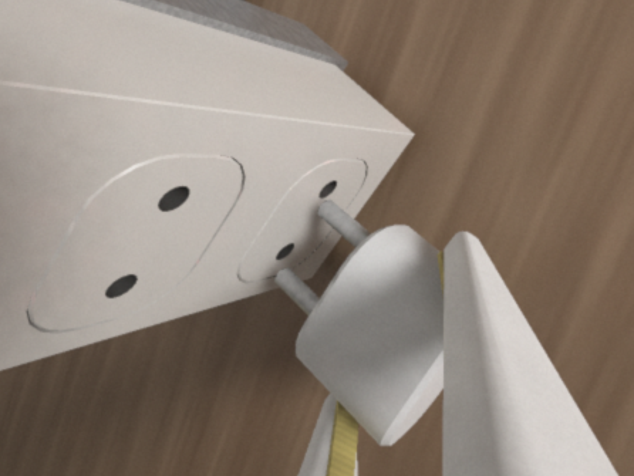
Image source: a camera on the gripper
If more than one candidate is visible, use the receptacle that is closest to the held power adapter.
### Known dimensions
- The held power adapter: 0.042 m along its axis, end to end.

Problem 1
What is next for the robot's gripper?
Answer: Tilt the held power adapter's tail end 5° to the left and 3° further from the camera, pivoting on its tip. Roll it 5° anticlockwise, as seen from its tail end. Move the held power adapter 4 mm to the right. Then push it straight in.
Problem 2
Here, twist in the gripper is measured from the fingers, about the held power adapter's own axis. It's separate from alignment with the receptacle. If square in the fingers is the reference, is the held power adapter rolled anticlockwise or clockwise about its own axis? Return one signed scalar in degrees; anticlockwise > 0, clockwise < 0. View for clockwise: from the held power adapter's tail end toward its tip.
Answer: -5
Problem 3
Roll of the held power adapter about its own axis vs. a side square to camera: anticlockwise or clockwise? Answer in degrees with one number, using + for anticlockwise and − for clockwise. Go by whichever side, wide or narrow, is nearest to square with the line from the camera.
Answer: 25
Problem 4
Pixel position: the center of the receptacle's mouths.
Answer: (306, 221)
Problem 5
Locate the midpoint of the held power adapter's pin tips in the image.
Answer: (302, 240)
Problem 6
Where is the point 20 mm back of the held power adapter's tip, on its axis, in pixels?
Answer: (364, 298)
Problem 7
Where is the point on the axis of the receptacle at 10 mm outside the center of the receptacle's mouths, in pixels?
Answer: (334, 251)
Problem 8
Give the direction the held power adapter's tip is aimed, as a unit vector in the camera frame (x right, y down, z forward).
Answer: [-0.74, -0.54, 0.41]
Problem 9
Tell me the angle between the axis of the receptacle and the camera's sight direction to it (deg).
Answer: 66
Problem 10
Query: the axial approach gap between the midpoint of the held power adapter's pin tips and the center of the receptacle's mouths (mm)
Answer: 3
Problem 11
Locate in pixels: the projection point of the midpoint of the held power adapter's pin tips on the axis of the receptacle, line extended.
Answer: (313, 229)
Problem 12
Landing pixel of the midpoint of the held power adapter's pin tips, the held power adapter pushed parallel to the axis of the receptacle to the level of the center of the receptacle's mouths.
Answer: (294, 232)
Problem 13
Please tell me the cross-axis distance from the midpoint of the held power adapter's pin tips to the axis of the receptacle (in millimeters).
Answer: 4
